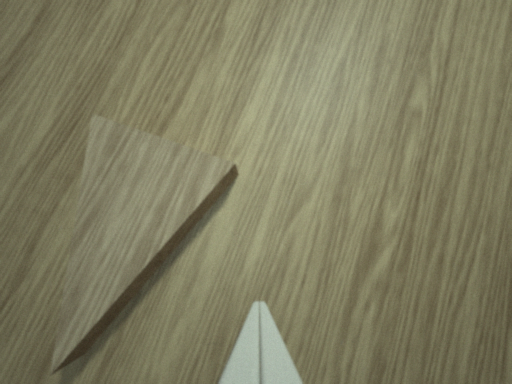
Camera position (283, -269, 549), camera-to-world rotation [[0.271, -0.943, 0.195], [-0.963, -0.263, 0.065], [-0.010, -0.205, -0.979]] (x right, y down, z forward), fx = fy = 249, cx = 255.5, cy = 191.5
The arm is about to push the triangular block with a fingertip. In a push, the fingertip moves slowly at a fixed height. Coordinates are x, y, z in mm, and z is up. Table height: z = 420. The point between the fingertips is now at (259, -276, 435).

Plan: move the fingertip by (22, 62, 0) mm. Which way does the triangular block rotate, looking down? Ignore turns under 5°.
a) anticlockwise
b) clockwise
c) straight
c
